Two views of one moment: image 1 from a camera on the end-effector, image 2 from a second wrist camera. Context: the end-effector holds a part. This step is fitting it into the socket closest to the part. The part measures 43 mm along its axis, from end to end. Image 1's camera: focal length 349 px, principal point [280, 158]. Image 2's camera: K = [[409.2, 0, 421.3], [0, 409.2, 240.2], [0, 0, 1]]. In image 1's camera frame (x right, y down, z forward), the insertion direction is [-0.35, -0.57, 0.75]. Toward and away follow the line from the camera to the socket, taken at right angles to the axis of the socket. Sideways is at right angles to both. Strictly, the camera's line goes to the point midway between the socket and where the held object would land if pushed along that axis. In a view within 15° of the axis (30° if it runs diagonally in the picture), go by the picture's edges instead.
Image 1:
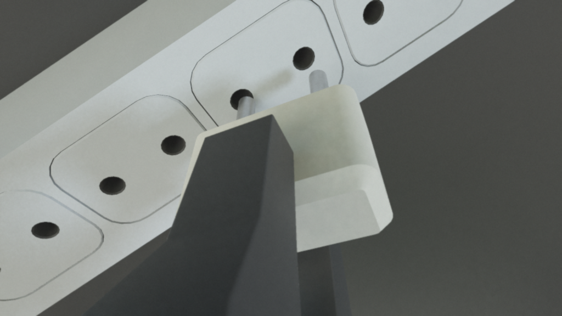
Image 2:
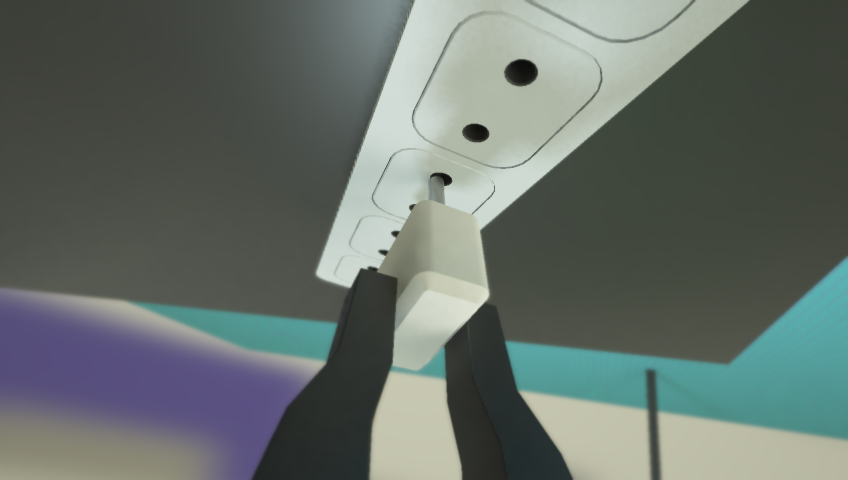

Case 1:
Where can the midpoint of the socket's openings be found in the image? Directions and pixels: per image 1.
[272, 79]
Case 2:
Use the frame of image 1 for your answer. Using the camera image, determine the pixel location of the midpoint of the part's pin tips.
[281, 90]
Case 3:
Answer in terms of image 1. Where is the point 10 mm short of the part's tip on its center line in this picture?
[281, 113]
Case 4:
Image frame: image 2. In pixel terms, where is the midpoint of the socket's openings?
[429, 195]
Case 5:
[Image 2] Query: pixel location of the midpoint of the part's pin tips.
[421, 206]
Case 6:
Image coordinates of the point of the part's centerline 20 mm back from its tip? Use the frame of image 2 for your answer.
[421, 256]
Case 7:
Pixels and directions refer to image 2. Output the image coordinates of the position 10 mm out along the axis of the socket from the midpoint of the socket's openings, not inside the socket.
[422, 224]
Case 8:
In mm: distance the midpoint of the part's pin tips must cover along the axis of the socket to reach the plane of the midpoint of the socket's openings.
4.2 mm
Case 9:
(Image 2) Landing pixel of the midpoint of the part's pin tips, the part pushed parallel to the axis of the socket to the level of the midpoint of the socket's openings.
[424, 194]
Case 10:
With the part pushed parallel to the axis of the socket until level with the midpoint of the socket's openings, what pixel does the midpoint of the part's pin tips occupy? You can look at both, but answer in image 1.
[275, 83]
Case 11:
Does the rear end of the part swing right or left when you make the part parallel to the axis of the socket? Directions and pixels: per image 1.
right
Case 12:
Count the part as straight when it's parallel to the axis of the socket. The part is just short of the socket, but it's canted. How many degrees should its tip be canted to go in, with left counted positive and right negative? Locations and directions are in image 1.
+20°
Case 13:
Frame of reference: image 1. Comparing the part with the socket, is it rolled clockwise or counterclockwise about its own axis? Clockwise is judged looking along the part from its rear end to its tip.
clockwise
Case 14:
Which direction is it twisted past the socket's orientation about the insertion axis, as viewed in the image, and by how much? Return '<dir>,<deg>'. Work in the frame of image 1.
clockwise,3
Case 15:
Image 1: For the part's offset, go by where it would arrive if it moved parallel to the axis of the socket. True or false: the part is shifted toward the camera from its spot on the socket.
False
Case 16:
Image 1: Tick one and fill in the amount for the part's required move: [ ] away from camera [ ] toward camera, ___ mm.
Toward camera, 1.4 mm
